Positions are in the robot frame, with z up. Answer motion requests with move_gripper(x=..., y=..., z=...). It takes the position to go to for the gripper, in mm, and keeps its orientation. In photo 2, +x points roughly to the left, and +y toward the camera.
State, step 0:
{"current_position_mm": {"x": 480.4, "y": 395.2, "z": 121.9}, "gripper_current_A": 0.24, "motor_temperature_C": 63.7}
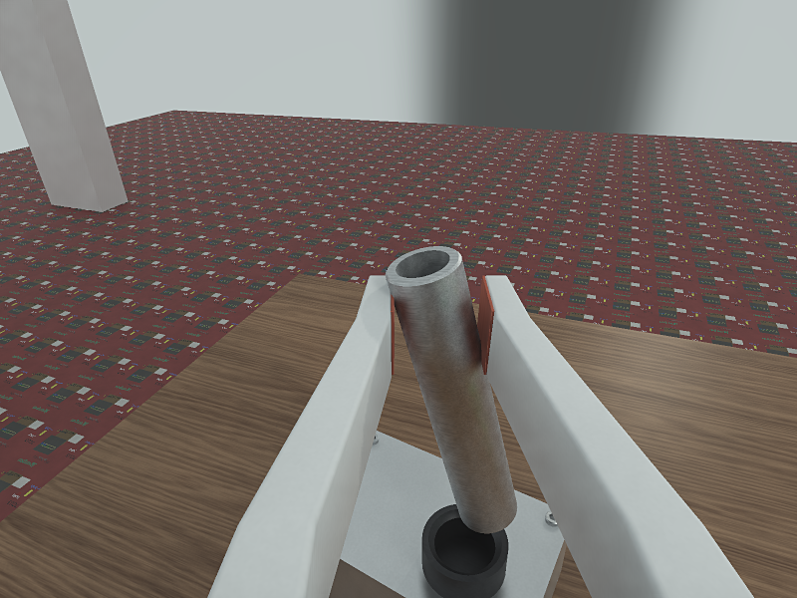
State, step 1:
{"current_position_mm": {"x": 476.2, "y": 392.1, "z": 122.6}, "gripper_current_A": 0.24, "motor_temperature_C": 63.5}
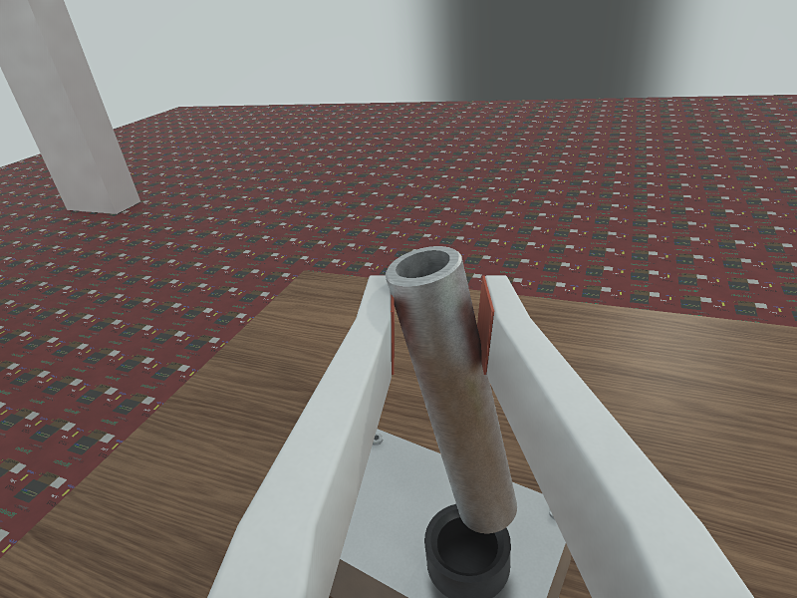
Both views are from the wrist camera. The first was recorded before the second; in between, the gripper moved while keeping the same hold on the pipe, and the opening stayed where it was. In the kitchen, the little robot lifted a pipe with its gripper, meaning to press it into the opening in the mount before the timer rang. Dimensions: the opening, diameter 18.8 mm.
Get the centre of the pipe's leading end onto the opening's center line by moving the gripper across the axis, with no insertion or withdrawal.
move_gripper(x=482.4, y=396.7, z=122.6)
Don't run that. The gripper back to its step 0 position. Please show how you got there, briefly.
Now at {"x": 476.2, "y": 392.1, "z": 122.6}
Move by {"x": 4.2, "y": 3.1, "z": -0.7}
x: 476.2 + 4.2 = 480.4
y: 392.1 + 3.1 = 395.2
z: 122.6 - 0.7 = 121.9
Final answer: move_gripper(x=480.4, y=395.2, z=121.9)
